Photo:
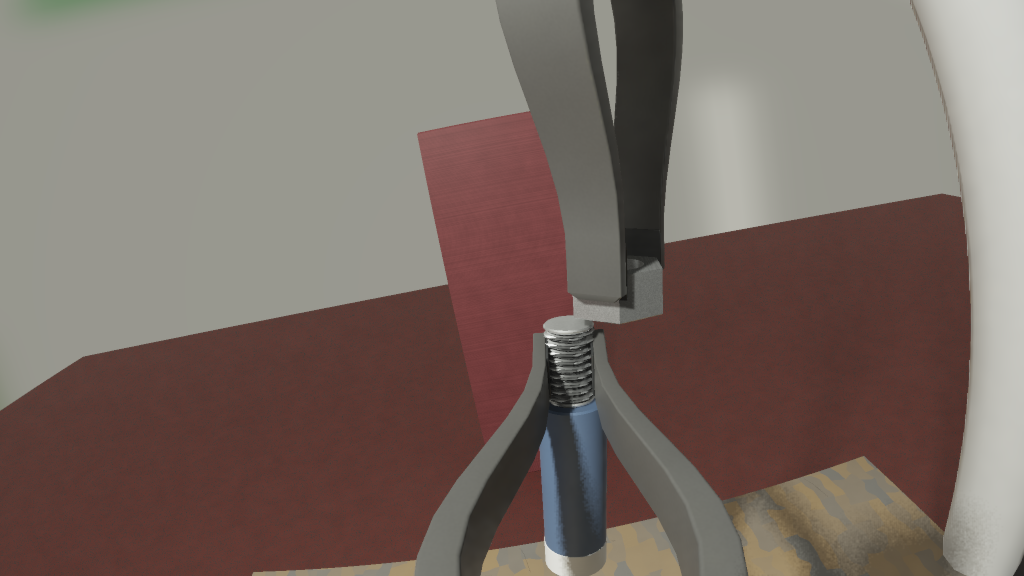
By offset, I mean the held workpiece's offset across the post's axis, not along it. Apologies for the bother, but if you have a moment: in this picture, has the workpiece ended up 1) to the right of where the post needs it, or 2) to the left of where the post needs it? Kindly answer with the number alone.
1
